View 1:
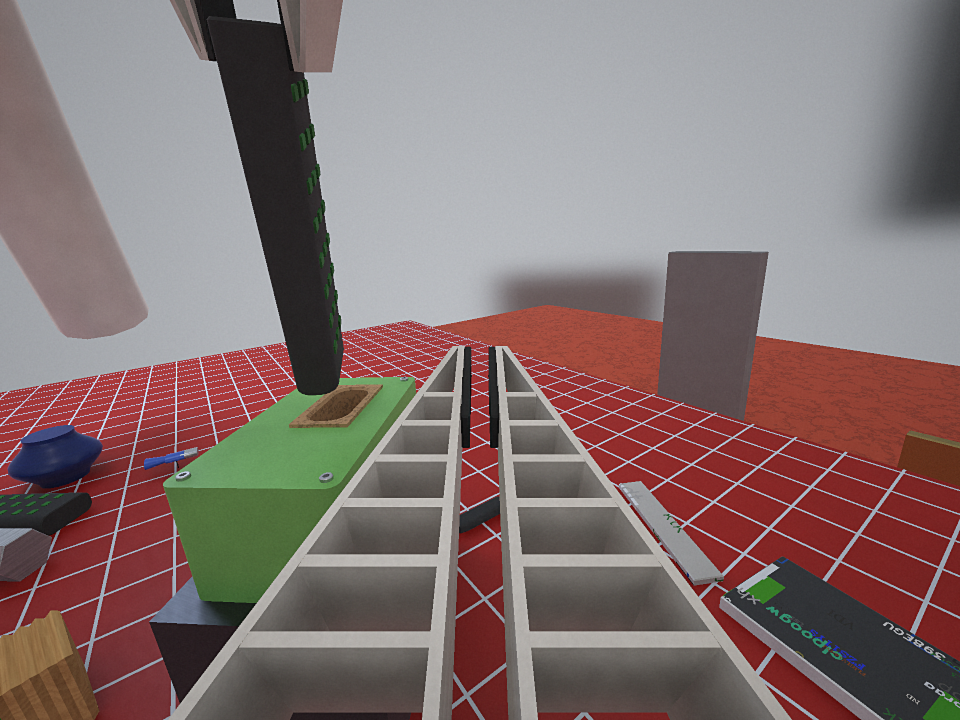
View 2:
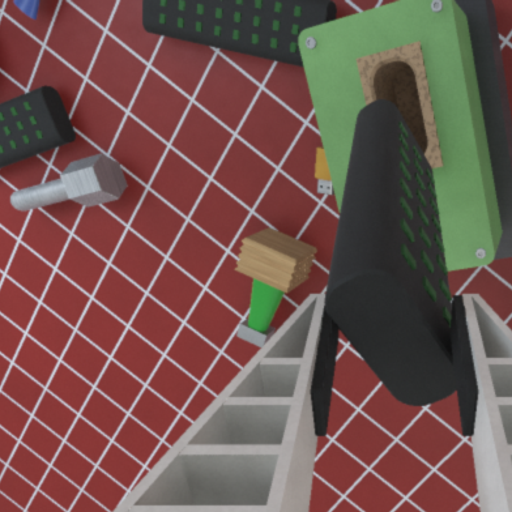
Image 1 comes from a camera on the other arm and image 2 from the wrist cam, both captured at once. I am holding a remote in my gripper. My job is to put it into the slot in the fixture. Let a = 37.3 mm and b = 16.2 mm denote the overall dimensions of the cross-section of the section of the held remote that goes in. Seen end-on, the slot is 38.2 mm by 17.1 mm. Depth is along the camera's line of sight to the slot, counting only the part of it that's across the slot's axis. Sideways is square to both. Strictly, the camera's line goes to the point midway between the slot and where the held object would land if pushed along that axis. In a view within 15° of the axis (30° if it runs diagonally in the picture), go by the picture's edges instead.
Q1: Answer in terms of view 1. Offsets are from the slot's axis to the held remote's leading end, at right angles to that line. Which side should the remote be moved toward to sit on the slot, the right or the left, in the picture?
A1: right

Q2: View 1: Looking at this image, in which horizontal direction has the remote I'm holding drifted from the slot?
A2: To the left.

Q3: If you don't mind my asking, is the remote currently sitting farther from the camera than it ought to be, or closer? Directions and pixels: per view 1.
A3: closer

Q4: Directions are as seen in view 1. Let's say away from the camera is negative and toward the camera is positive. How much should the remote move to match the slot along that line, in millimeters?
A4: -11.6 mm

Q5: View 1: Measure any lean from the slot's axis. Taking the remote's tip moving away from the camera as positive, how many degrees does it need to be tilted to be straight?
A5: -21°

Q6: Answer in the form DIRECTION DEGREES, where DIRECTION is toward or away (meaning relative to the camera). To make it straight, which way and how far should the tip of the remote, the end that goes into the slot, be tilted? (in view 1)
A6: toward 21

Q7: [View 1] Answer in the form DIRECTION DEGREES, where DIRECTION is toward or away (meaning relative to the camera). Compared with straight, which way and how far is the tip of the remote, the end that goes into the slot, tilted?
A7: away 21

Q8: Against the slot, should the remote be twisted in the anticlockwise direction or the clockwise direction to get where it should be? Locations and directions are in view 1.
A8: clockwise

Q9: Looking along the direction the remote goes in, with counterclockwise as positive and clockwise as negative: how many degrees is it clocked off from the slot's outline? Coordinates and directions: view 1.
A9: 16°

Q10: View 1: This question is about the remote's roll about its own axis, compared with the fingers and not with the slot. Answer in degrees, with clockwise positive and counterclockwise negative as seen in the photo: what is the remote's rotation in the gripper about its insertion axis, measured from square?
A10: -30°
